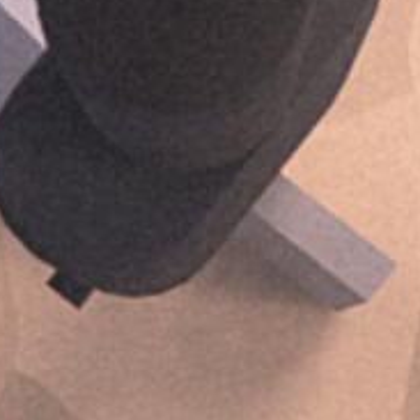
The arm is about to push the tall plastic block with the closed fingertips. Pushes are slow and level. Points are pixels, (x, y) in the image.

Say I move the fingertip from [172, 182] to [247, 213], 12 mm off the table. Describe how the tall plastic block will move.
It slides along with almost no turn.
